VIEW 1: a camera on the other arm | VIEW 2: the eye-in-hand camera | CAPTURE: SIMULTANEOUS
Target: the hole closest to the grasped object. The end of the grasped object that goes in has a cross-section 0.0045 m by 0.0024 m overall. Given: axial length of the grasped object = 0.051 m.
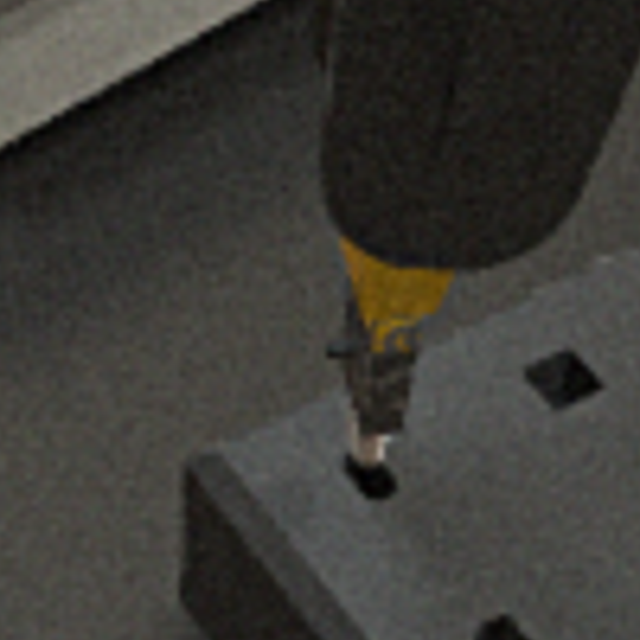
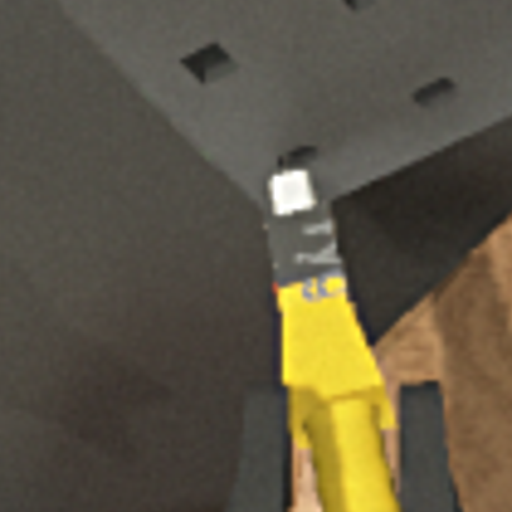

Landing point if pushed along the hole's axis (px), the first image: [361, 463]

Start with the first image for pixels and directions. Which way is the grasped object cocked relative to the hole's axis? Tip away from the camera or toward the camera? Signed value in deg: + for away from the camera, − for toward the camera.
5

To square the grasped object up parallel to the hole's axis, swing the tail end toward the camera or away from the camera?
Away
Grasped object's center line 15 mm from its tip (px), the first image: [382, 321]

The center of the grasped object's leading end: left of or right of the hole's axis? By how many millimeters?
Left, 0.7 mm

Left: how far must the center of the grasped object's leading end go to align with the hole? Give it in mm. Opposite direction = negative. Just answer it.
-0.7

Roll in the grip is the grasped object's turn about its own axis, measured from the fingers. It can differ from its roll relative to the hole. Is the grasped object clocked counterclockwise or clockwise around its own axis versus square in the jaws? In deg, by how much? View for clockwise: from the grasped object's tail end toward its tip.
Unclear from this view: somewhere between 1° clockwise and 28° counterclockwise. A closer look or another angle would help.
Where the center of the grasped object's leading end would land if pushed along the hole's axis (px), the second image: [289, 161]
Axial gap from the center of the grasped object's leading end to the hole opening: 2.8 mm
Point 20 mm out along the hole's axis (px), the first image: [389, 296]

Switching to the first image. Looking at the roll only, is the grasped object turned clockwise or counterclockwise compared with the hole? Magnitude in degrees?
Unclear from this view: probably between 40° clockwise and 11° clockwise. A closer look or another angle would help.
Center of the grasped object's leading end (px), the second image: [290, 179]
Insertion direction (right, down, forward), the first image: [0.01, 0.56, 0.83]
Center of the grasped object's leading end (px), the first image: [364, 440]
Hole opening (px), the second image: [298, 158]

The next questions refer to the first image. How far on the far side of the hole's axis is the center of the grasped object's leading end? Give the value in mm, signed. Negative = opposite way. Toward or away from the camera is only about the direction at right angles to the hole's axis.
1.1
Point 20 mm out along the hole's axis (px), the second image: [310, 294]
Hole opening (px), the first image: [369, 475]
